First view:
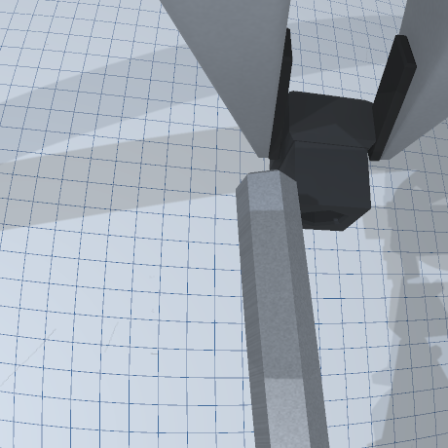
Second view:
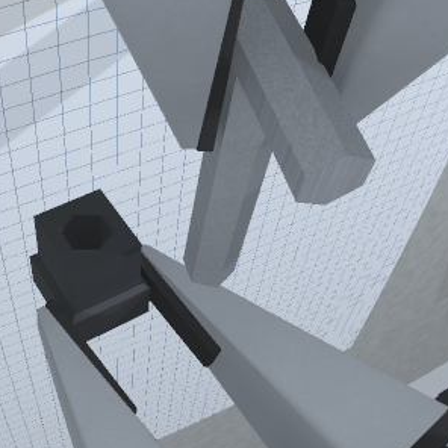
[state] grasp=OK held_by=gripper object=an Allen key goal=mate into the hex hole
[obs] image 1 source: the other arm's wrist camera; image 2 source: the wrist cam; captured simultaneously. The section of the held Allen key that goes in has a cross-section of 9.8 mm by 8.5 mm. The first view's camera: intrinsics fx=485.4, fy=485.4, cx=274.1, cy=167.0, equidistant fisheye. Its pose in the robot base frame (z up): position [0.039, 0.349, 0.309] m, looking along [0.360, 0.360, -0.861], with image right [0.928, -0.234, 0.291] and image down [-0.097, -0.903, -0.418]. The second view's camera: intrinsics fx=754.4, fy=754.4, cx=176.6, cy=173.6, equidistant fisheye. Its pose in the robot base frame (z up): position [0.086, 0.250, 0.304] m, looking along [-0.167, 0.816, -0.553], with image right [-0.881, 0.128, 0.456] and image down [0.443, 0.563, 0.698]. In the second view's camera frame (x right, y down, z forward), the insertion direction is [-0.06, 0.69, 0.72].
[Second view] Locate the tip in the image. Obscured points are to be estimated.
[208, 266]

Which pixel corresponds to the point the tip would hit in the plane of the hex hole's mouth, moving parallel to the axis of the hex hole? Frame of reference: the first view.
[265, 177]

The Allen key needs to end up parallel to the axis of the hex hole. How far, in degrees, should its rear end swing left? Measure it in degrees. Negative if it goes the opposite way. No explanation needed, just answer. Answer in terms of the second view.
1

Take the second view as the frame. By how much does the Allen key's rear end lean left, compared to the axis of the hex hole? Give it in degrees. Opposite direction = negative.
-1

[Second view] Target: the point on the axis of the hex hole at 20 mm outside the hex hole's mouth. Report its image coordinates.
[83, 157]

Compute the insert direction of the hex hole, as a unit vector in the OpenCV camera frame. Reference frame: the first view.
[0.01, -0.92, 0.39]

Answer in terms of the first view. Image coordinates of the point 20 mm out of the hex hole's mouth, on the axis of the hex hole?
[323, 317]

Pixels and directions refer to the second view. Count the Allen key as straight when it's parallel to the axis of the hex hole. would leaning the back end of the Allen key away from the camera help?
yes

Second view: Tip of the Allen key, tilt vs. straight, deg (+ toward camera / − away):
-10°

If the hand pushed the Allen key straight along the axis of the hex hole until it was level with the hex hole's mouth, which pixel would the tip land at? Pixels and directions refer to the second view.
[207, 269]

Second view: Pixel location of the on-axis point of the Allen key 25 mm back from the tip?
[226, 195]

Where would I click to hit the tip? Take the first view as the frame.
[265, 182]

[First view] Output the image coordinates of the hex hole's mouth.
[321, 218]

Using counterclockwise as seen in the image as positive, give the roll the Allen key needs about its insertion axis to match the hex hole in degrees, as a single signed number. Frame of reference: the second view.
14

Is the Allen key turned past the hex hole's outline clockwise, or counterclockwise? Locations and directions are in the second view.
clockwise

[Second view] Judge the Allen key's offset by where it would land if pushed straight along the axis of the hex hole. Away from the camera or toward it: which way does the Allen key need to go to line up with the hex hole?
away

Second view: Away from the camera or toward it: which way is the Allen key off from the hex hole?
toward

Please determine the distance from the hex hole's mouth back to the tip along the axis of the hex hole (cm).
0.1

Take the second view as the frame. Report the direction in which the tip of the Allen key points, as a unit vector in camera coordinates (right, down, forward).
[-0.08, 0.56, 0.83]

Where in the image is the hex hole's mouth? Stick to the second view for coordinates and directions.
[86, 230]

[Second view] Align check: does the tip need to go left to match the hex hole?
yes

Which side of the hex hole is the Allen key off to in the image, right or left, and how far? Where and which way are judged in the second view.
Right, 23 mm

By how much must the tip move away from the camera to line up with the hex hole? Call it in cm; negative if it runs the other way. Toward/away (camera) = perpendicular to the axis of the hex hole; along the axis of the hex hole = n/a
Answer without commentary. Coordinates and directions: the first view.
2.3

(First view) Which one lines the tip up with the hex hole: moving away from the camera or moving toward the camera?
away

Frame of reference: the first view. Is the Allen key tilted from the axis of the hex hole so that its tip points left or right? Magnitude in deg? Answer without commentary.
6° left

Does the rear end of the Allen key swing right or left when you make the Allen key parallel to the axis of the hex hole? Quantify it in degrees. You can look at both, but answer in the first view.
6° left
